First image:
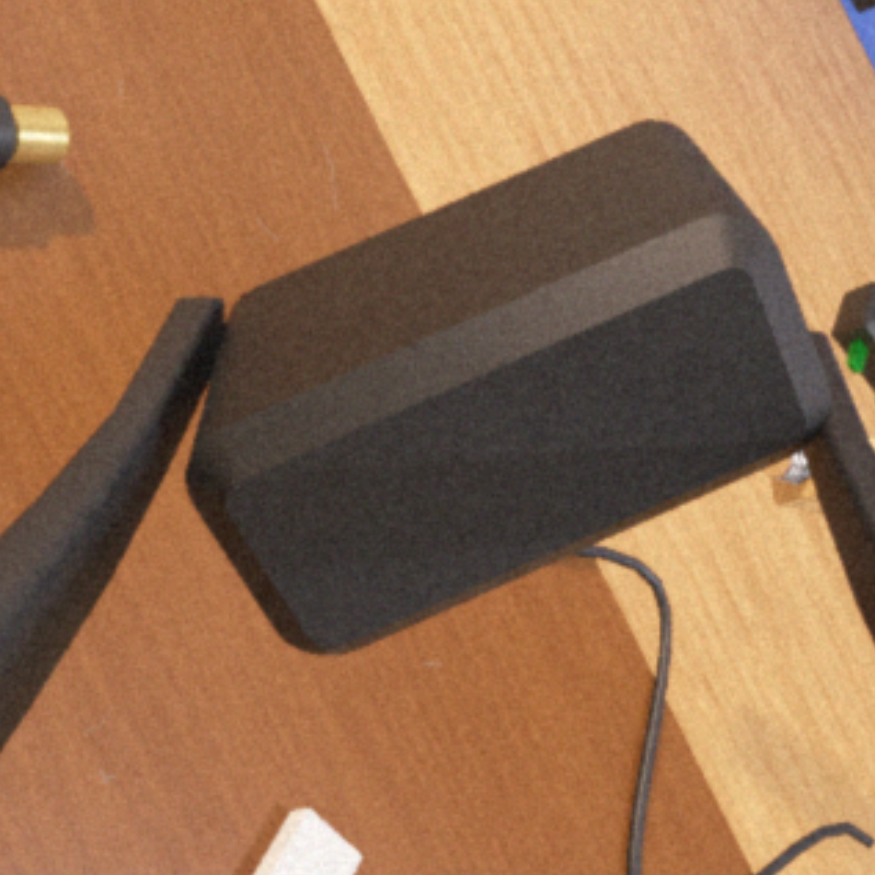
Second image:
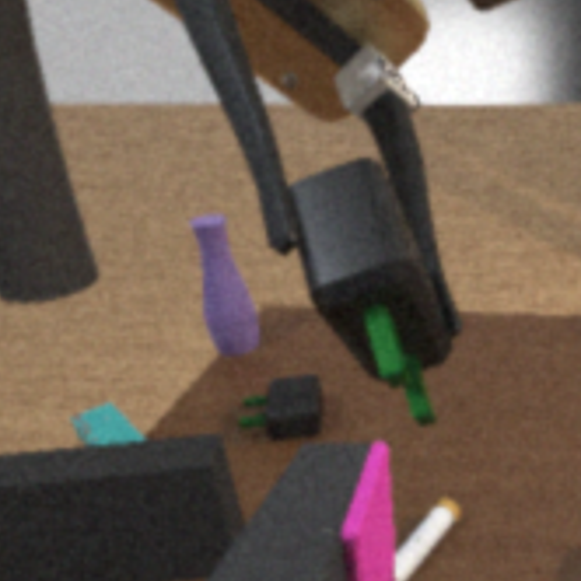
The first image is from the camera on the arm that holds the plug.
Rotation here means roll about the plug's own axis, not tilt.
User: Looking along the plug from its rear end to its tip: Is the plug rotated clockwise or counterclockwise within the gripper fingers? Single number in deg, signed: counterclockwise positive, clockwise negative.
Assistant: 26

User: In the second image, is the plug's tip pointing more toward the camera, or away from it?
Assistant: Toward
